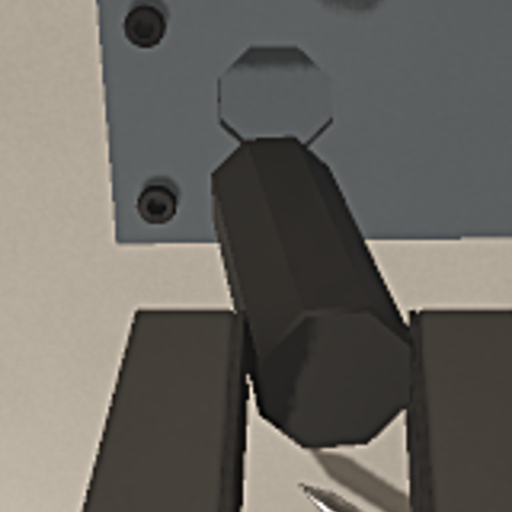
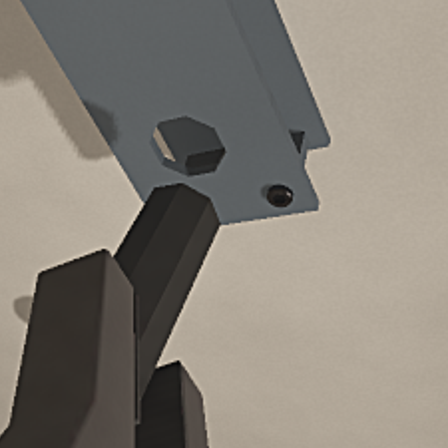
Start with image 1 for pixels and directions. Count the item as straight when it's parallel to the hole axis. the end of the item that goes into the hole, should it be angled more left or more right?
right
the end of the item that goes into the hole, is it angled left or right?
left
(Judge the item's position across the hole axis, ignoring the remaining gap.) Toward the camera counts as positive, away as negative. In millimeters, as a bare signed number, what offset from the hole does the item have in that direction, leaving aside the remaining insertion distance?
-3.8
